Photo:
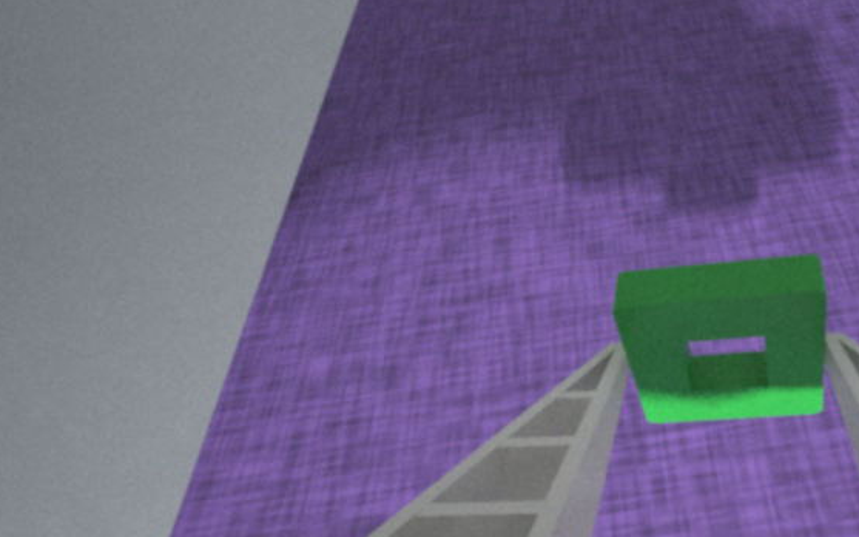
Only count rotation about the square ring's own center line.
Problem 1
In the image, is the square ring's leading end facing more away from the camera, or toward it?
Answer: away

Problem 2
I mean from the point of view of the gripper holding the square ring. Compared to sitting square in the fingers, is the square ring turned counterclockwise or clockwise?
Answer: counterclockwise
